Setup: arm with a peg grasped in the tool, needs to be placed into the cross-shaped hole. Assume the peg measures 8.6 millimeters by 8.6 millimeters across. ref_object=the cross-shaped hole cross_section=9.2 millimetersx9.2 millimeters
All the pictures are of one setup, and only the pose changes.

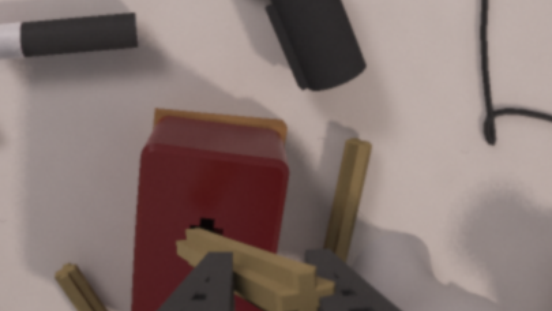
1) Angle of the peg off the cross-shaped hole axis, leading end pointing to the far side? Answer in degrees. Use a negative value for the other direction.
24
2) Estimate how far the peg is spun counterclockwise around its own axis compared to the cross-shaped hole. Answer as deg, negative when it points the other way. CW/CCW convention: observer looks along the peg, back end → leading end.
8
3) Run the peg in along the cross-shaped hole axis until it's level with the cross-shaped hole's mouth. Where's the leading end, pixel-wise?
(197, 223)
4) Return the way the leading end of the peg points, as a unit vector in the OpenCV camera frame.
[-0.37, 0.21, 0.90]

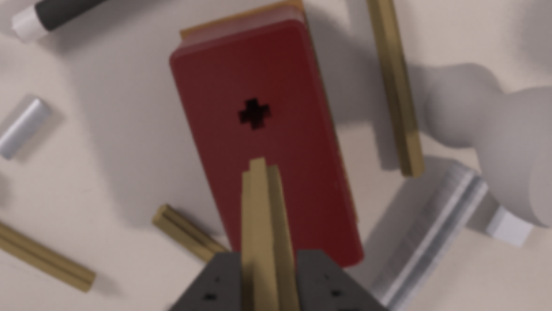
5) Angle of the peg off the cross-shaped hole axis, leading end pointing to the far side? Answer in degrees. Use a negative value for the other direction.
4
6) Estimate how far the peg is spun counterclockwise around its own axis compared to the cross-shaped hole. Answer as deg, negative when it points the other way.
-2
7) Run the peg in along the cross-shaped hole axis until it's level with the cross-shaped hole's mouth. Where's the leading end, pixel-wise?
(264, 139)
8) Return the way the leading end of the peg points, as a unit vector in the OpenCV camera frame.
[-0.07, -0.16, 0.98]

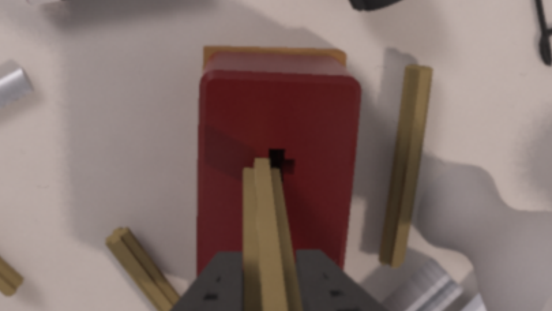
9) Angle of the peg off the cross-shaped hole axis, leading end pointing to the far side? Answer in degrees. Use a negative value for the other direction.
0
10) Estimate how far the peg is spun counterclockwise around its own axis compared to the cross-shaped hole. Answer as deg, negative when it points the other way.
1
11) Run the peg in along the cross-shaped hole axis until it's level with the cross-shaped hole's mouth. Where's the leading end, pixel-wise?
(260, 172)
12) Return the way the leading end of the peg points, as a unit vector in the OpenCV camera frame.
[-0.07, -0.16, 0.98]

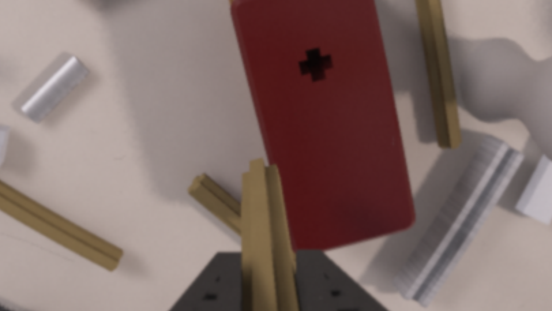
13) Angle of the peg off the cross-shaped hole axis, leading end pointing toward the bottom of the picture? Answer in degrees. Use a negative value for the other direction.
0
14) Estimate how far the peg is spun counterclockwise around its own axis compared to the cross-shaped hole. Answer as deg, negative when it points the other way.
2
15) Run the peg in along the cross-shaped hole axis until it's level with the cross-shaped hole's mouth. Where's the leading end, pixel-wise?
(259, 144)
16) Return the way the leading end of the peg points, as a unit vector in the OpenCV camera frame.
[-0.07, -0.16, 0.98]

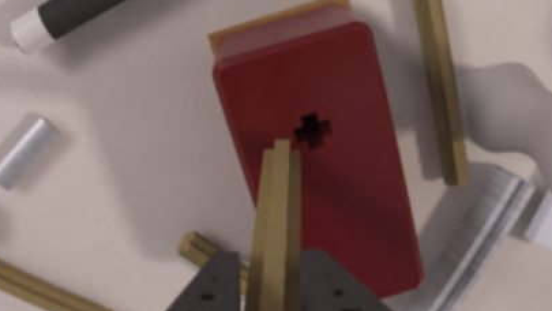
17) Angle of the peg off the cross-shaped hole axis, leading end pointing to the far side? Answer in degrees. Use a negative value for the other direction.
0
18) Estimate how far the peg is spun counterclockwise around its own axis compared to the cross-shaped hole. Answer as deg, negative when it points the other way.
-16
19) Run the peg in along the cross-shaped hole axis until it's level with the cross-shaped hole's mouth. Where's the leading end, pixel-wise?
(281, 151)
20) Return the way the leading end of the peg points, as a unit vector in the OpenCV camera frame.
[0.02, -0.26, 0.97]

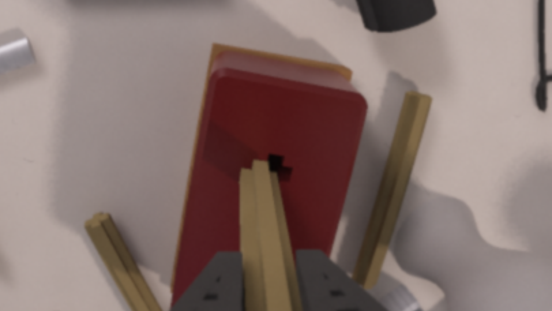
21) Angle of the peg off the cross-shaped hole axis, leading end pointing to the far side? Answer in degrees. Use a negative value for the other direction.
0
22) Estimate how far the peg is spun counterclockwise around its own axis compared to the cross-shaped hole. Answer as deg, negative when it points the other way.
3
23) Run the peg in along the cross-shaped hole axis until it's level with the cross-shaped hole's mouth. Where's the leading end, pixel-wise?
(257, 175)
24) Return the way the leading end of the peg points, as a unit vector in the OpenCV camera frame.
[-0.09, -0.14, 0.99]

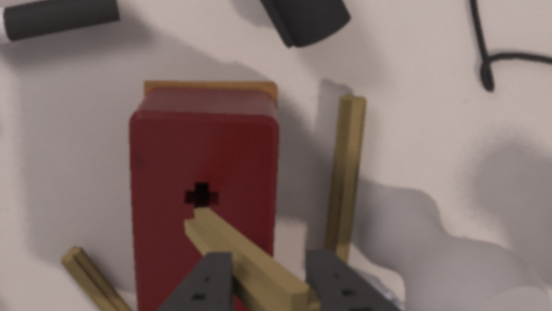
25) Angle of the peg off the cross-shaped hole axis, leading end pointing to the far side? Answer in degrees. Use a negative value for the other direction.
18
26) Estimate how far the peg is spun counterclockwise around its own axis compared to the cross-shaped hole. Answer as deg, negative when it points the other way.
3
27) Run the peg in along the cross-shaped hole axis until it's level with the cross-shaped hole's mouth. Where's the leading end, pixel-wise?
(205, 203)
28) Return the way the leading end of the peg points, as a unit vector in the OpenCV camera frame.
[-0.33, 0.11, 0.94]

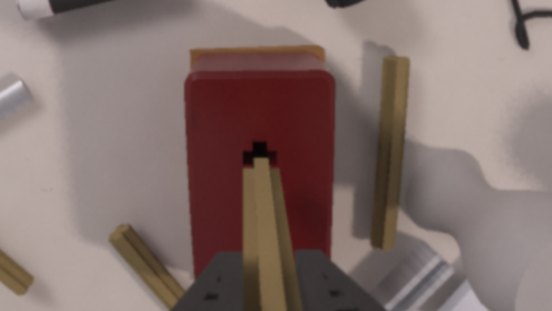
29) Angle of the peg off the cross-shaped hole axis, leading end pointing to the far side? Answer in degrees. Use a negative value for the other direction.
0
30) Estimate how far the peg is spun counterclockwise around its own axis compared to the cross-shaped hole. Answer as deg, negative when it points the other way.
0
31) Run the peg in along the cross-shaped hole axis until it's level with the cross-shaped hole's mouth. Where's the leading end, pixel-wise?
(259, 157)
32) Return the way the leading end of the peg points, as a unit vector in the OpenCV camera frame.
[-0.07, -0.16, 0.98]
